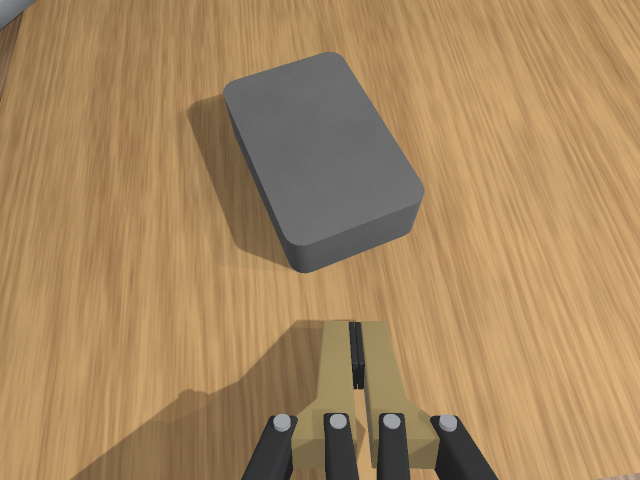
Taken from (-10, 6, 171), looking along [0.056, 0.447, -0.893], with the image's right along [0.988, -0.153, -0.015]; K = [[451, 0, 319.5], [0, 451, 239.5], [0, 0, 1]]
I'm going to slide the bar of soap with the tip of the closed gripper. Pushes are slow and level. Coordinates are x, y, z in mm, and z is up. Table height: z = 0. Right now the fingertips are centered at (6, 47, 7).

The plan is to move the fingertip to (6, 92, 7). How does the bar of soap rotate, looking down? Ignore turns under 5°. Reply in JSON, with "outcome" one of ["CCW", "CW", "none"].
{"outcome": "none"}

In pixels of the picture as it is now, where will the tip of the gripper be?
(332, 228)

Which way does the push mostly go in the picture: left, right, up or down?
up

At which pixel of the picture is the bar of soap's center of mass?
(317, 156)

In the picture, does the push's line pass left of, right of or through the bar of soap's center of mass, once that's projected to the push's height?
Through it

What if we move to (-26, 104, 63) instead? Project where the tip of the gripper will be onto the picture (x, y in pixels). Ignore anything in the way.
(224, 124)
